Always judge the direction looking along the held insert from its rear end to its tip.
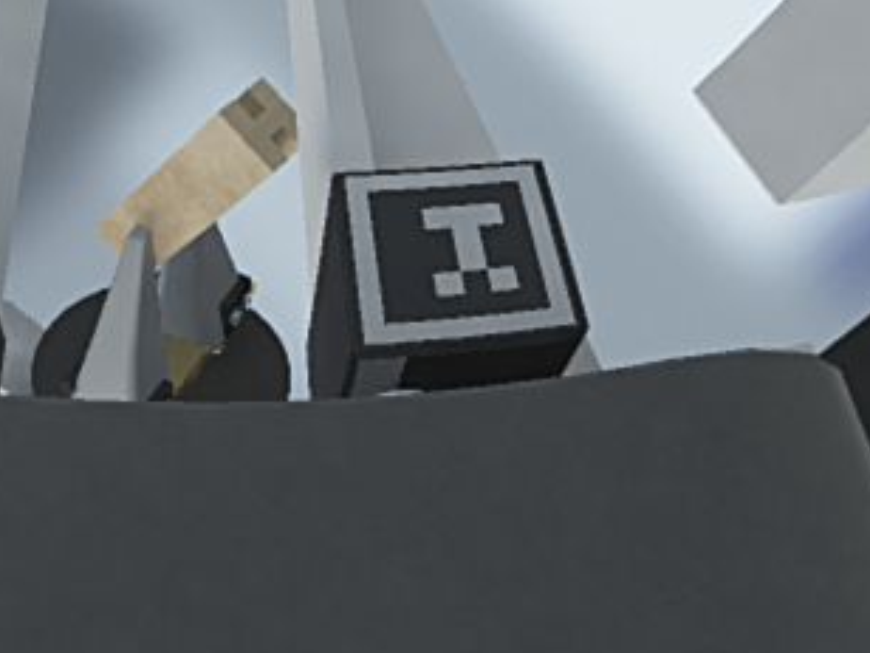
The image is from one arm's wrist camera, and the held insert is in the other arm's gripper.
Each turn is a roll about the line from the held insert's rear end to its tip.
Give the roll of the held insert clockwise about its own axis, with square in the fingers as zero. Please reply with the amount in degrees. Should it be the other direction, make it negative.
-8
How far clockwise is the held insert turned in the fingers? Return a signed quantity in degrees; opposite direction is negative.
-8
